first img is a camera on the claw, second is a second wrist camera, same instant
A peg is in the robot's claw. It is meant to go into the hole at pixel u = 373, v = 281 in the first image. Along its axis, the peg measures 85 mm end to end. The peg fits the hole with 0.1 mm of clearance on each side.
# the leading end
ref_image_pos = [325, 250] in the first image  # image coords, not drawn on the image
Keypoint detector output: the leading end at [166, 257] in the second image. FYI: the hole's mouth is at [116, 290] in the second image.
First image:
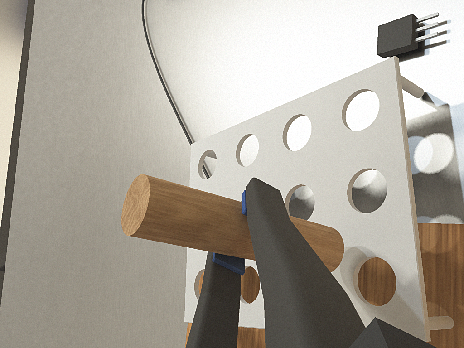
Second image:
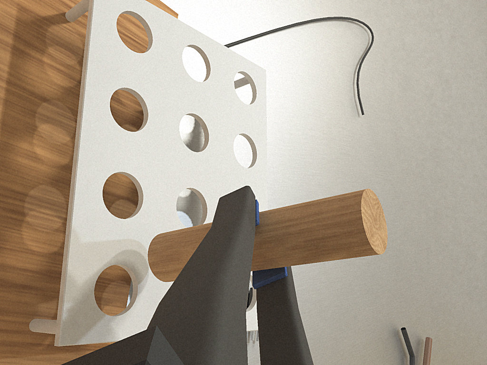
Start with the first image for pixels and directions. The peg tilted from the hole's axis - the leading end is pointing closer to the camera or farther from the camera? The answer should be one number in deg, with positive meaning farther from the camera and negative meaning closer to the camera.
-5

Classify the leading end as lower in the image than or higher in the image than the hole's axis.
Higher

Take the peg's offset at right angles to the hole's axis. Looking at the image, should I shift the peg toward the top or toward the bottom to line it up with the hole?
Shift it toward the bottom of the image.

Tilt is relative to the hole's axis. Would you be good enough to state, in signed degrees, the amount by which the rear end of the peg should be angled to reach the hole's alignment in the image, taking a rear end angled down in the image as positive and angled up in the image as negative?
+5°

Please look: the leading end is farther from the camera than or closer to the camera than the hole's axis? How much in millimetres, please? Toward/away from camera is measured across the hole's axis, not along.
14.1 mm farther

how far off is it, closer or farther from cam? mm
farther, 14.1 mm
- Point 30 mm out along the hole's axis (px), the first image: [327, 278]
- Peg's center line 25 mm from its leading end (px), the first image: [280, 239]
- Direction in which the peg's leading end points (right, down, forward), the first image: [0.80, 0.26, 0.54]
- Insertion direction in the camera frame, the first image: [0.76, 0.19, 0.62]
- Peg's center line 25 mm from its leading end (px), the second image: [214, 248]
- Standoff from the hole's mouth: 13.7 mm
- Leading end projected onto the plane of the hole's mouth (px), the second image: [144, 259]
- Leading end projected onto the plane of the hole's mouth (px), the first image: [345, 252]
